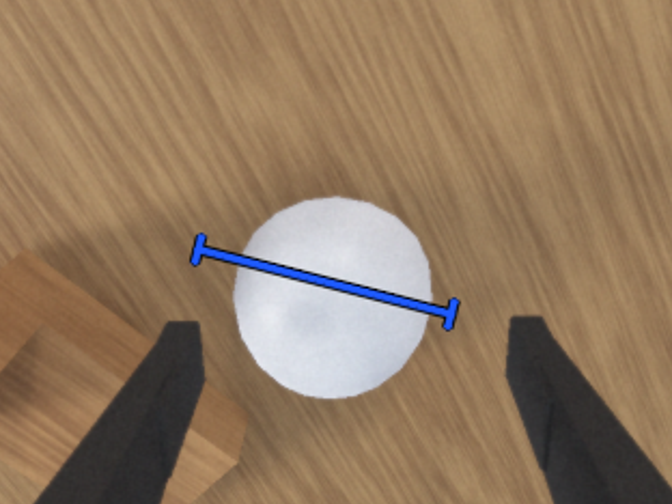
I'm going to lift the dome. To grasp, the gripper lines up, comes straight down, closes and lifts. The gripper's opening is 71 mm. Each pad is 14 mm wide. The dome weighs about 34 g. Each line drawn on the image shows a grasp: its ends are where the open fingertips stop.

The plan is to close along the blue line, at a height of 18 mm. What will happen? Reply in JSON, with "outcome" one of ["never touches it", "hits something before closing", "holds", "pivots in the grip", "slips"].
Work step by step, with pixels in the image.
Open fingertips: (198, 249) and (451, 314)
Way in: clear.
The fingers overlap it by 11 mm from their tips.
They meet a corner or a slope.
That's too steep for friction to hold.
Answer: {"outcome": "slips"}
